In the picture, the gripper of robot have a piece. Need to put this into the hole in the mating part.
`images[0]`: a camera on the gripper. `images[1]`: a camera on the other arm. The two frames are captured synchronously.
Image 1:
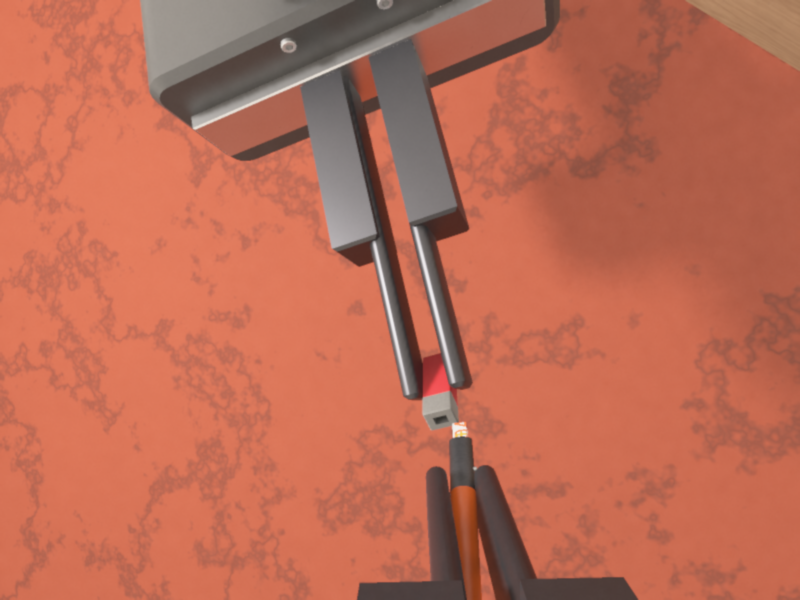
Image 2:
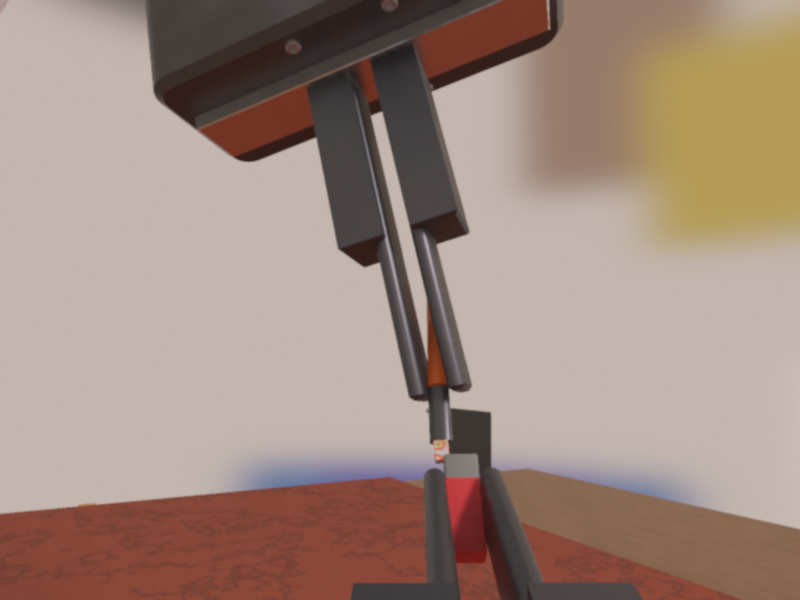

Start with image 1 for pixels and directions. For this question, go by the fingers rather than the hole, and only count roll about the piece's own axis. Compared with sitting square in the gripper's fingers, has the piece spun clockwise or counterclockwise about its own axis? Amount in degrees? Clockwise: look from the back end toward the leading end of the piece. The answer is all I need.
Counterclockwise, 8.9°
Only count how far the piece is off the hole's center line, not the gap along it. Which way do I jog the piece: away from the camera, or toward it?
toward
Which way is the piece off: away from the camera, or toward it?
away
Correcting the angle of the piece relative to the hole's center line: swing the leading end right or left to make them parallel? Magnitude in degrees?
Left, 0.9°
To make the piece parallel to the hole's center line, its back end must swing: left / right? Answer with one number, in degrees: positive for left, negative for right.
-0.9
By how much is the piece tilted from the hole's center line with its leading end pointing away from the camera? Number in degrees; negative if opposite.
3.2
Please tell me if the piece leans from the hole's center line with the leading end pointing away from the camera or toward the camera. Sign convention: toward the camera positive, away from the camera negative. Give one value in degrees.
-3.2
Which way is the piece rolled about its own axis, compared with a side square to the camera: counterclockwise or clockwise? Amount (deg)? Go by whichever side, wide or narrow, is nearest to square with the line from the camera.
Counterclockwise, 6.0°
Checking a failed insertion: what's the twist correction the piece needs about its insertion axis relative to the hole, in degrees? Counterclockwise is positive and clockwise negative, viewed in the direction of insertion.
10.1°
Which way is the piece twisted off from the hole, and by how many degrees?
Clockwise, 10.1°
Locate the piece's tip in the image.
[459, 425]
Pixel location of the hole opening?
[440, 419]
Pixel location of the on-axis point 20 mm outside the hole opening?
[442, 480]
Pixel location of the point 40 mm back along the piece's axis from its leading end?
[466, 562]
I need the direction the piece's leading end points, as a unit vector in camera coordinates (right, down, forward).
[0.06, -0.52, 0.85]
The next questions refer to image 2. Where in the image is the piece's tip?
[442, 461]
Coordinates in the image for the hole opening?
[459, 460]
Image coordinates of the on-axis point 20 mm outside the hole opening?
[454, 395]
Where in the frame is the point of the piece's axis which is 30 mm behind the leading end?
[437, 367]
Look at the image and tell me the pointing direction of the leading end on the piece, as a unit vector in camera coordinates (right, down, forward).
[-0.01, 0.76, -0.66]
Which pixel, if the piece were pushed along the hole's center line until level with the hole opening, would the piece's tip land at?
[442, 465]
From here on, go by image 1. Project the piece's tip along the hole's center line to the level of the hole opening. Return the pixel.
[459, 422]
